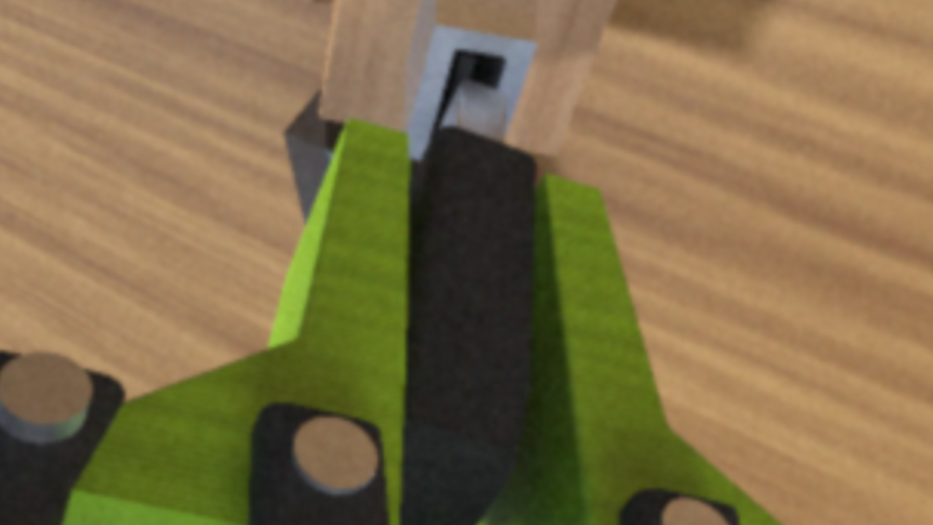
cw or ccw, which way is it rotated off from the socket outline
cw
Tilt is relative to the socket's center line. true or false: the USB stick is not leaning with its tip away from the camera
false
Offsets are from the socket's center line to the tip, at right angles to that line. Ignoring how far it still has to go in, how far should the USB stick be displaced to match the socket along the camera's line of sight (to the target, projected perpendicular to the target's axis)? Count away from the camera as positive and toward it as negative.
-2.1 mm
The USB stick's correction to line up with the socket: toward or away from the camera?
Toward
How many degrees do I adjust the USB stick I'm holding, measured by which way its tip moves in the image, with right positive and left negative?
-4°
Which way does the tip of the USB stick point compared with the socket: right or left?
Right
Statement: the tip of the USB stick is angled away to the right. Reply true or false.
true
